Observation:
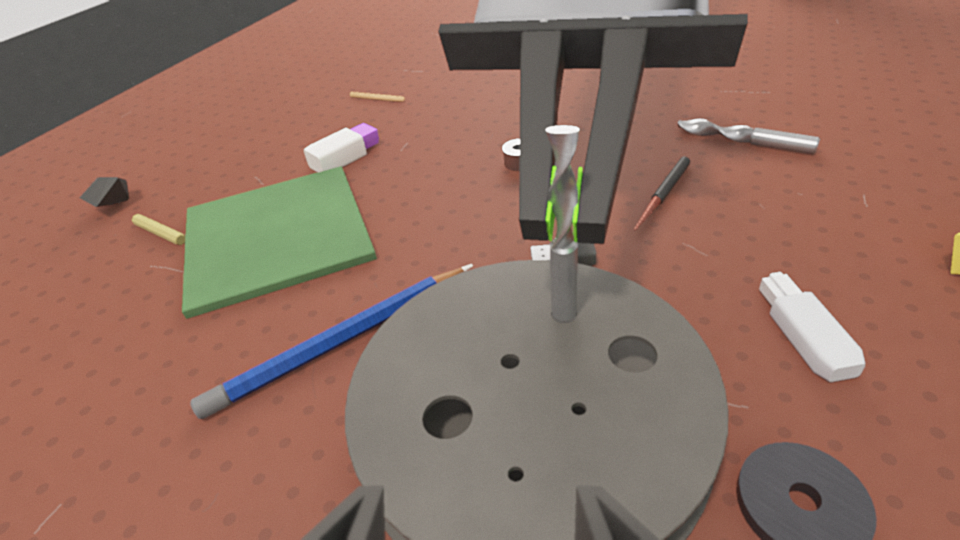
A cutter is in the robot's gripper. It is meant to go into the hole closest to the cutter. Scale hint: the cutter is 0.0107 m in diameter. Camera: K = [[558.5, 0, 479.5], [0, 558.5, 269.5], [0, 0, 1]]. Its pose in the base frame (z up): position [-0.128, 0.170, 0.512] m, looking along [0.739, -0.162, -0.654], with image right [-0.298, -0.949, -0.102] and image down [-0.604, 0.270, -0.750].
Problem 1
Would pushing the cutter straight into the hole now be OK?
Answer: Yes. It's lined up and straight, so slide it straight in.

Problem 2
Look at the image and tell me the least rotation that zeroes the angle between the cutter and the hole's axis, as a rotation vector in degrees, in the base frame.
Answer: [0, 0, 0]

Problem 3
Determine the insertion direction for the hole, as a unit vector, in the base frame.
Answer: [0.00, 0.00, -1.00]

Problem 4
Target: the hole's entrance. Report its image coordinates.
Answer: (564, 313)

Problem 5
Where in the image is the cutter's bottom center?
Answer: (564, 313)

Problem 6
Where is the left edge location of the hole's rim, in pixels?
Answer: (550, 313)

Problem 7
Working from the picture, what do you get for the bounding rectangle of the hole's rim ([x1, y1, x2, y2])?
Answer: [550, 304, 577, 323]

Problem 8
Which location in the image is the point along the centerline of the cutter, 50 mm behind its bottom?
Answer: (563, 218)

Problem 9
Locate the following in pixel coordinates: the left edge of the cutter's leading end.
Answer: (553, 313)

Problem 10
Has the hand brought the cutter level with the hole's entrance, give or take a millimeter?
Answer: yes

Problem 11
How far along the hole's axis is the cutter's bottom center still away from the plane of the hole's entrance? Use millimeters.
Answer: 0.2 mm

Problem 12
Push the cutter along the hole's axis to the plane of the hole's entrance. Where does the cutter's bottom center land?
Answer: (564, 313)

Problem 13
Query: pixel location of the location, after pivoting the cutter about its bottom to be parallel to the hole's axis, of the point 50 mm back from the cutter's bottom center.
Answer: (563, 218)

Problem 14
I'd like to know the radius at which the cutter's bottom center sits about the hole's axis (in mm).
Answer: 0.0 mm
